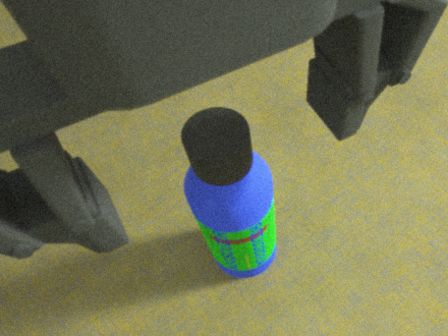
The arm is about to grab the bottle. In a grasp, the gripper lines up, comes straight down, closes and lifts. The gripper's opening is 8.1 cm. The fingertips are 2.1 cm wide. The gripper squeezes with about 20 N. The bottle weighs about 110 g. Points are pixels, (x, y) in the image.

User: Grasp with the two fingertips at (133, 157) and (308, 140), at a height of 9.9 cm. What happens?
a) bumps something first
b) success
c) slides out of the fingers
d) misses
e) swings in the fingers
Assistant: b
